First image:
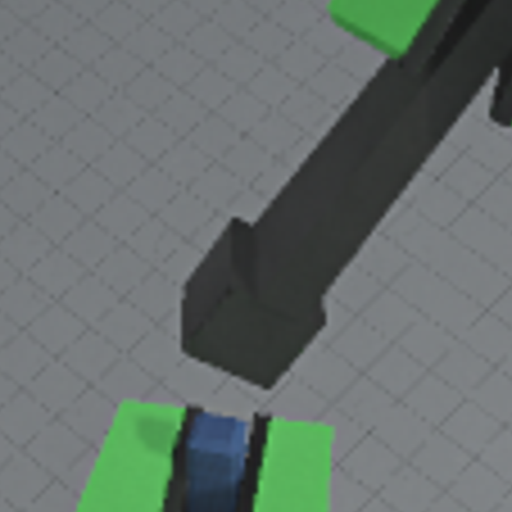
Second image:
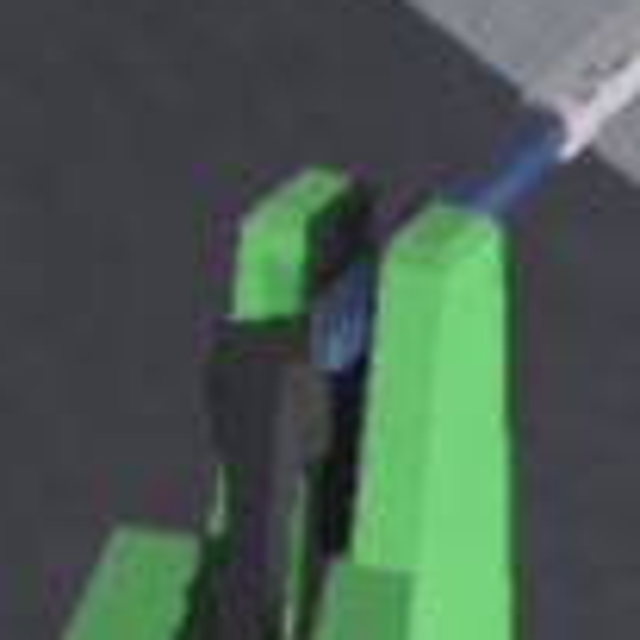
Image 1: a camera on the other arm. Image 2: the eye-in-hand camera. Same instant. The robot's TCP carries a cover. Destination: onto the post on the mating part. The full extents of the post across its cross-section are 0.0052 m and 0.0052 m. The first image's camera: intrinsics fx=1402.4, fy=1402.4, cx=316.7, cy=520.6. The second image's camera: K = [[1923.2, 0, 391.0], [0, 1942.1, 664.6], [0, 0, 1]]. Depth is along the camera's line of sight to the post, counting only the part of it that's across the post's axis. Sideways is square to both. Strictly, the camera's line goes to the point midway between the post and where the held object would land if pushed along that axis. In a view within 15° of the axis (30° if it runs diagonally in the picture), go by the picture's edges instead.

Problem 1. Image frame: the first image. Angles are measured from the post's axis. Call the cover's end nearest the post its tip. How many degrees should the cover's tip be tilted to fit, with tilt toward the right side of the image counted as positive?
28.7°

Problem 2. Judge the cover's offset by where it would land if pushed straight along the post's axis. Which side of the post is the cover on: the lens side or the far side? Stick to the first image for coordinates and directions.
the far side

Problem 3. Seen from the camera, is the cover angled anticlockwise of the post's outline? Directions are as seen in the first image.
Yes

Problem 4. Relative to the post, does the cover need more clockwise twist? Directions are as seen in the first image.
Yes.
